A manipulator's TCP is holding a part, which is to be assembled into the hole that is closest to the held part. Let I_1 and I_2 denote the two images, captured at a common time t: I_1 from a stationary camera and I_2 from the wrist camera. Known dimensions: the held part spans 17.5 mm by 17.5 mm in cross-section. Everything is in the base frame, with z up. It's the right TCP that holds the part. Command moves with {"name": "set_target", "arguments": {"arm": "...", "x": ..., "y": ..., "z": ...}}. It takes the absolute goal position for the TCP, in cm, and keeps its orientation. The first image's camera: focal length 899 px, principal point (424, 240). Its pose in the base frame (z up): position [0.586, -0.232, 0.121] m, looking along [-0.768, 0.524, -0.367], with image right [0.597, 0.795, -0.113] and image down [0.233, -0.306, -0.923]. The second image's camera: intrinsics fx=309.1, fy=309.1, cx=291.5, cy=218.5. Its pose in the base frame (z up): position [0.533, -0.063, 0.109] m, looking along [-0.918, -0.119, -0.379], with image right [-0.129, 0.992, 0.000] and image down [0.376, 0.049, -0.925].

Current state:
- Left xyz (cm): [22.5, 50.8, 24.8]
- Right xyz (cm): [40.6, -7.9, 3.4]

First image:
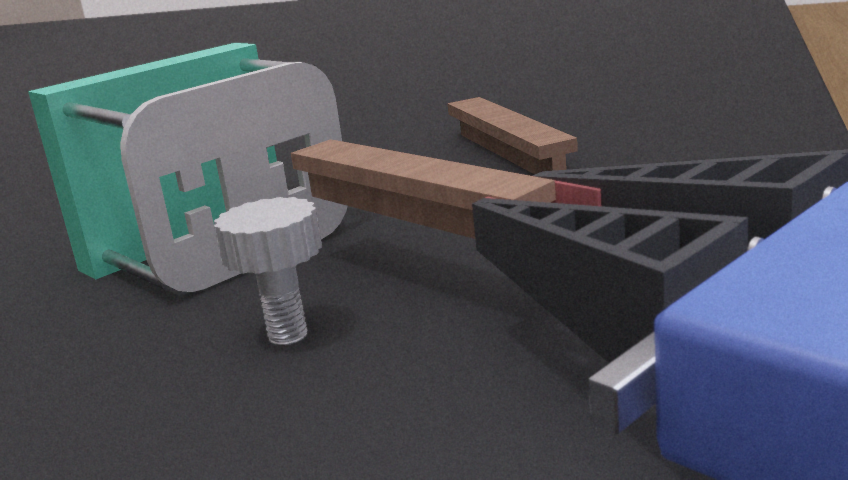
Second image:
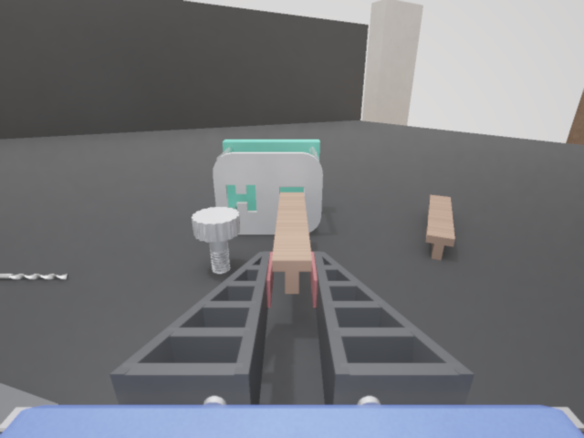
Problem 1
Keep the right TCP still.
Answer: {"name": "set_target", "arguments": {"arm": "right", "x": 40.6, "y": -7.9, "z": 3.4}}
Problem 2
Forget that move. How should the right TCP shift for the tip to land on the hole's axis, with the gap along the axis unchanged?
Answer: {"name": "set_target", "arguments": {"arm": "right", "x": 40.6, "y": -7.9, "z": 3.4}}
